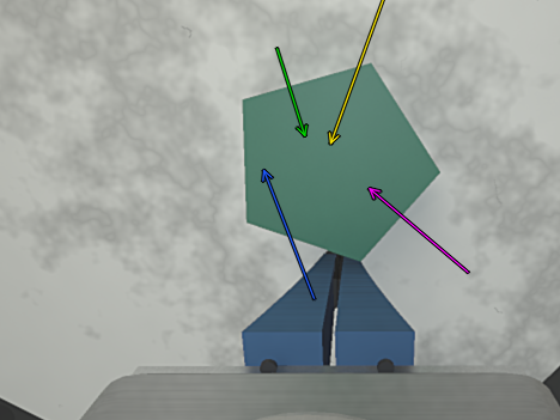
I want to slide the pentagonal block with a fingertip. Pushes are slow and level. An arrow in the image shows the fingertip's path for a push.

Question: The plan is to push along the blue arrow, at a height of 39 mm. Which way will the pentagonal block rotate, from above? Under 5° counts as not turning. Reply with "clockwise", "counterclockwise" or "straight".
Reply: clockwise
